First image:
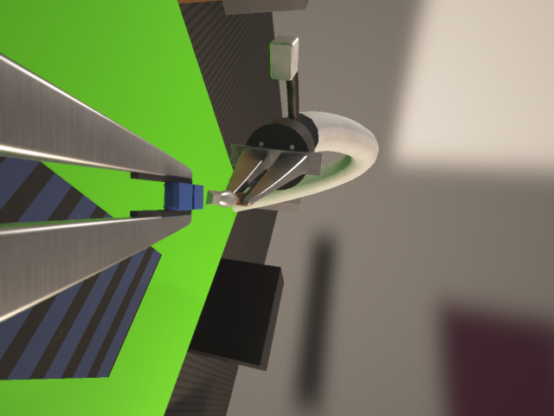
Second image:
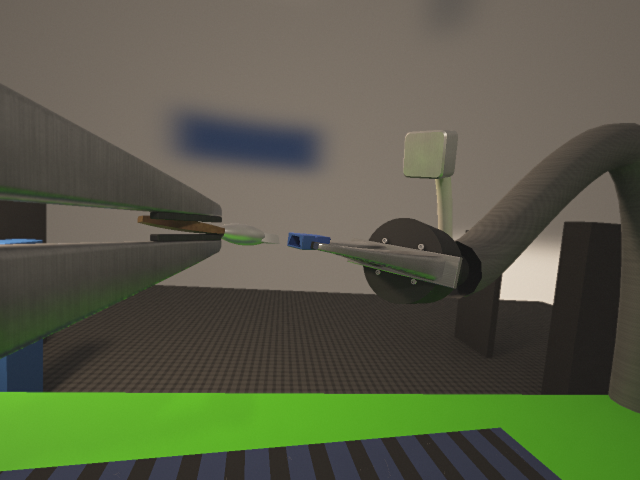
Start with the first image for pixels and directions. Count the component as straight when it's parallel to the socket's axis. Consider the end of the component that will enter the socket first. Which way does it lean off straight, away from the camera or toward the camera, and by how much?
Away from the camera, 4.5°

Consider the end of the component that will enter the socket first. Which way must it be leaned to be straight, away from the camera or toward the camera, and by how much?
Toward the camera, 4.5°
